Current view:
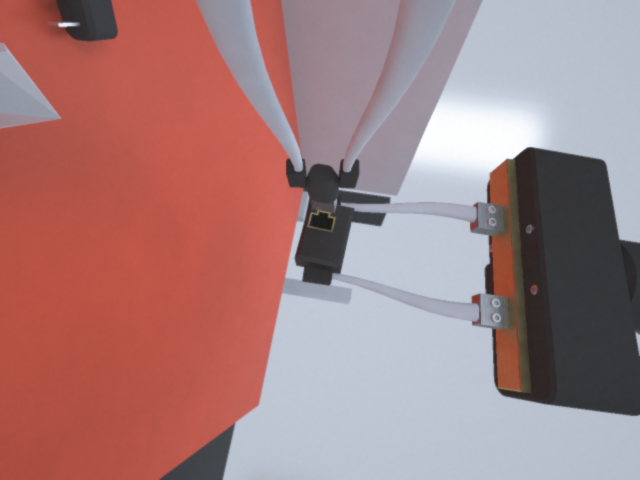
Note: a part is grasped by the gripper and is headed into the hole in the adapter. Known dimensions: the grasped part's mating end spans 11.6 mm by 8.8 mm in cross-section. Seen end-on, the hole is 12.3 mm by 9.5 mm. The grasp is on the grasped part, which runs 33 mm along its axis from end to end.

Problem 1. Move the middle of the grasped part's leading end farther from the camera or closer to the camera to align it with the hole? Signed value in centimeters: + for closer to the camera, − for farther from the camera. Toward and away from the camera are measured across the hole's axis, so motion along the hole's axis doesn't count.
+0.40
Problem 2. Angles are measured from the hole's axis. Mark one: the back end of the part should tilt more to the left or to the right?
right
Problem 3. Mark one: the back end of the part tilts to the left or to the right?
left
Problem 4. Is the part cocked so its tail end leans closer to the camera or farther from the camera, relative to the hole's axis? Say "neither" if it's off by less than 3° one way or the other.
neither
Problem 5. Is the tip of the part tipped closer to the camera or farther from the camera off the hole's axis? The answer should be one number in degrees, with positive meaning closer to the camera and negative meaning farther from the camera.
-1
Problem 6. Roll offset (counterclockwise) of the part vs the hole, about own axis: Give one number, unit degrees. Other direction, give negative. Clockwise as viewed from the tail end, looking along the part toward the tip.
0
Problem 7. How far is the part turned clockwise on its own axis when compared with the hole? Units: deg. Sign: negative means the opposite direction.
0
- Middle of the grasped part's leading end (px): [324, 205]
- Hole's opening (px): [321, 222]
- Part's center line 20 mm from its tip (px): [322, 187]
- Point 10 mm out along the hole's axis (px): [321, 214]
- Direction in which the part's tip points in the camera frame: [0.06, 0.32, 0.95]
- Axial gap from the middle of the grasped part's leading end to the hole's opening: 1.25 cm
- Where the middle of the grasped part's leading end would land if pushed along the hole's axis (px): [324, 215]
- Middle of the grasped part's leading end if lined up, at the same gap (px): [321, 212]
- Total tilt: 3°
